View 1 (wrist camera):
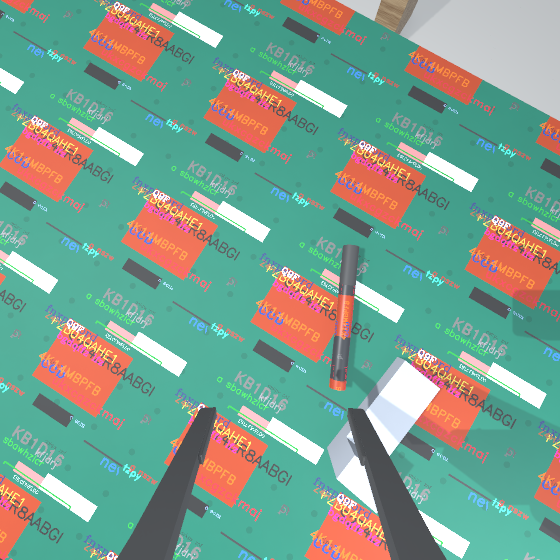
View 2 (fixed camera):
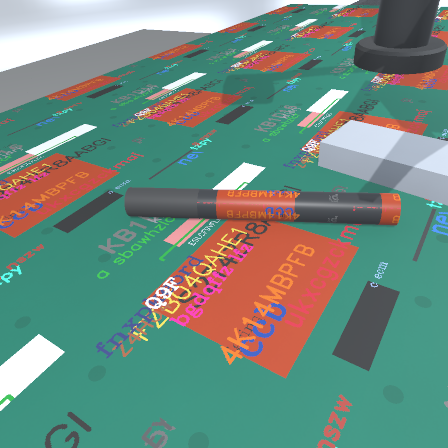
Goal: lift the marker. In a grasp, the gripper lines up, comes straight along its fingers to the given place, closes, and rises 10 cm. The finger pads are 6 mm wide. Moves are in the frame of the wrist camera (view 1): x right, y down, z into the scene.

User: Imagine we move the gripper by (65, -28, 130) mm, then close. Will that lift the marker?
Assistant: Yes.

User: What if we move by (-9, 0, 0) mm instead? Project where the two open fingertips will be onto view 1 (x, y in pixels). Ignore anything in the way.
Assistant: (198, 411) and (328, 411)

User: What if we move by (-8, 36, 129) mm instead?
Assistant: (240, 382) and (306, 382)

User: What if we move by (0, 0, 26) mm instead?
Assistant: (227, 389) and (336, 389)

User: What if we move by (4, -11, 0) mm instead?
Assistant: (224, 389) and (355, 390)
